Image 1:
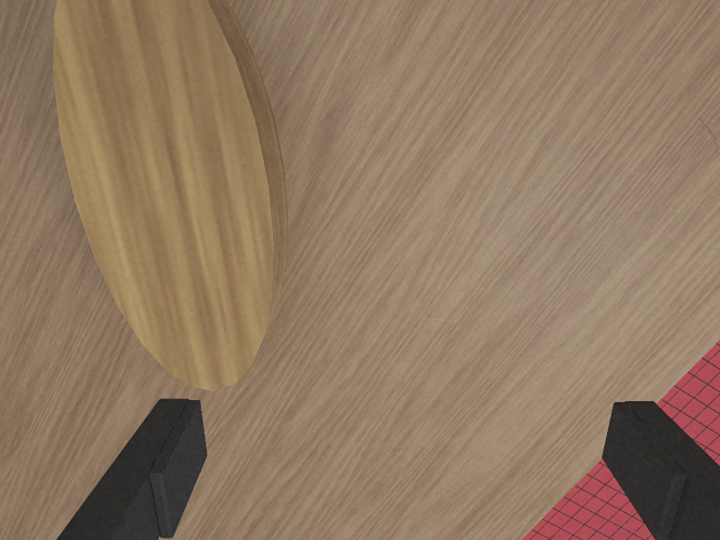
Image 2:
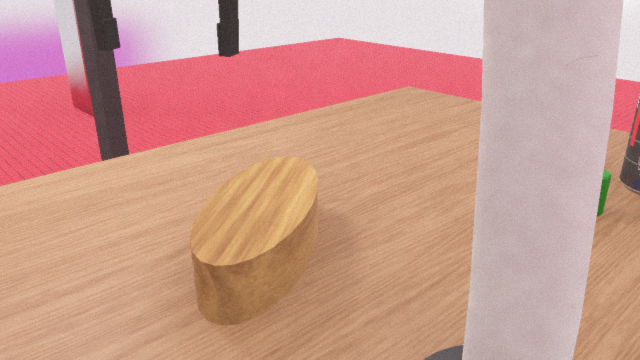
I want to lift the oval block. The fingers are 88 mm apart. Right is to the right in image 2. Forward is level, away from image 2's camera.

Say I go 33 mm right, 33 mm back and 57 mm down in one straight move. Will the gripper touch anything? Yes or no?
No
